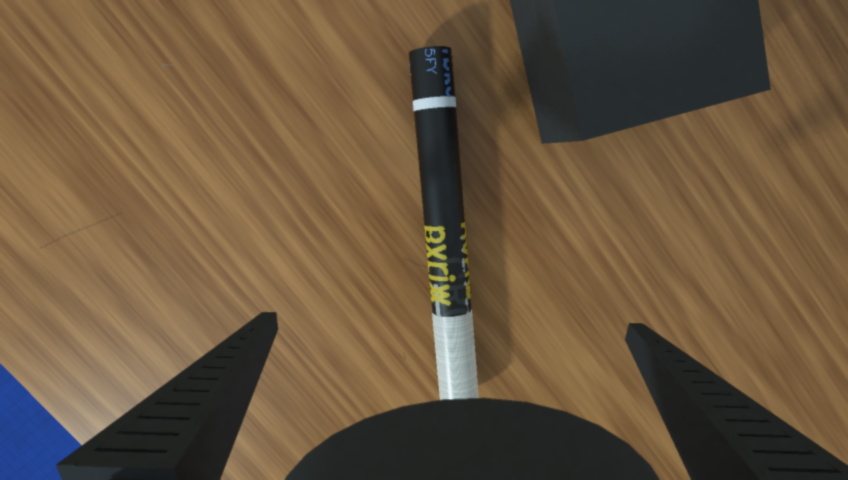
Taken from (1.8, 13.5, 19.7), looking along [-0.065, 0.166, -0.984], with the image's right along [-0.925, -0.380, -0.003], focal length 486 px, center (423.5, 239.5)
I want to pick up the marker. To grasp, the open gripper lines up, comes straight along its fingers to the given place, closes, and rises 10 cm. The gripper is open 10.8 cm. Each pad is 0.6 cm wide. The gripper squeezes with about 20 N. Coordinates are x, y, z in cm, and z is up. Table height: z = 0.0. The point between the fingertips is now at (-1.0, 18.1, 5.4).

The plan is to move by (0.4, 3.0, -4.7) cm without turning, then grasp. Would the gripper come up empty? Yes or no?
No

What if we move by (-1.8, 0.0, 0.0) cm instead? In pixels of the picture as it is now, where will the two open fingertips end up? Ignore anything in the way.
(331, 341) and (677, 351)

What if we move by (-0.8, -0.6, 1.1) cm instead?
(300, 324) and (676, 336)

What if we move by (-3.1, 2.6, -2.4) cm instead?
(353, 390) and (643, 398)

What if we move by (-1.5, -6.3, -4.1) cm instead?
(404, 149) and (694, 158)

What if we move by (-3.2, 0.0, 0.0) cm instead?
(374, 358) and (719, 368)

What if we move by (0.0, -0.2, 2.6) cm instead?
(249, 347) and (672, 360)

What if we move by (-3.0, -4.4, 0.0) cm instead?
(422, 225) and (784, 236)
